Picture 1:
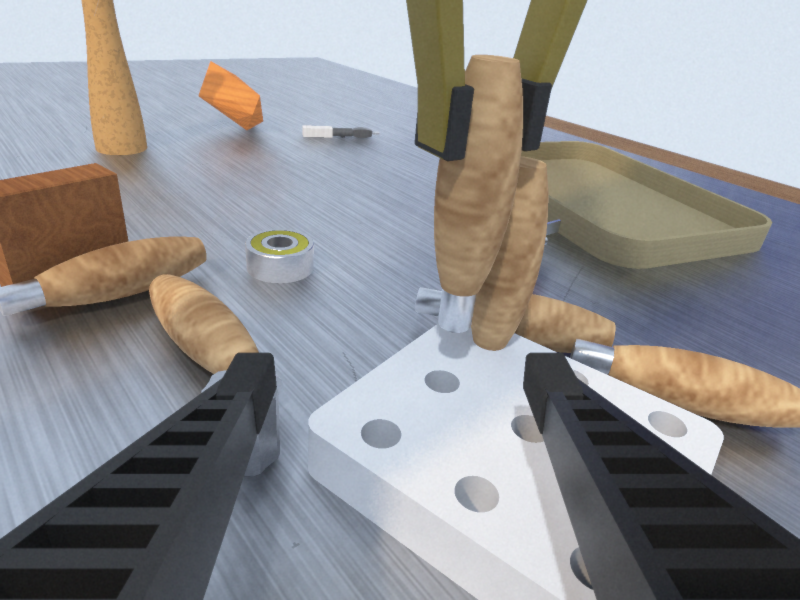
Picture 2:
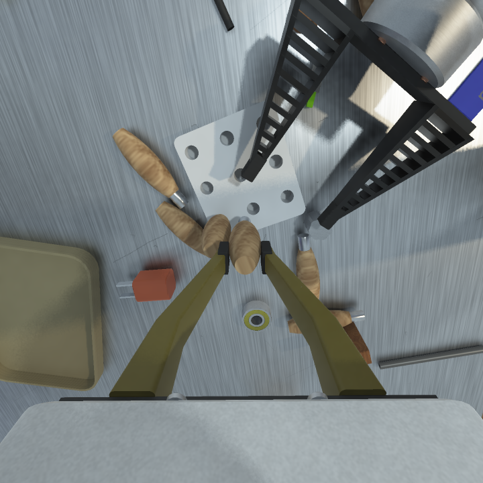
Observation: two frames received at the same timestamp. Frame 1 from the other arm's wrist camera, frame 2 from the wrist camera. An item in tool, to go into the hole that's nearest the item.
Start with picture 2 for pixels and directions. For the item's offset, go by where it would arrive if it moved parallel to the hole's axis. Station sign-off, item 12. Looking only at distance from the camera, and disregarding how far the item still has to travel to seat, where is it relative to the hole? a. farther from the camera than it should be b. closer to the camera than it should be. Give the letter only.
a

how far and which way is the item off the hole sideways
7 mm left

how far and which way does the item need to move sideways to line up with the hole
7 mm right

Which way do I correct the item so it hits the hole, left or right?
right
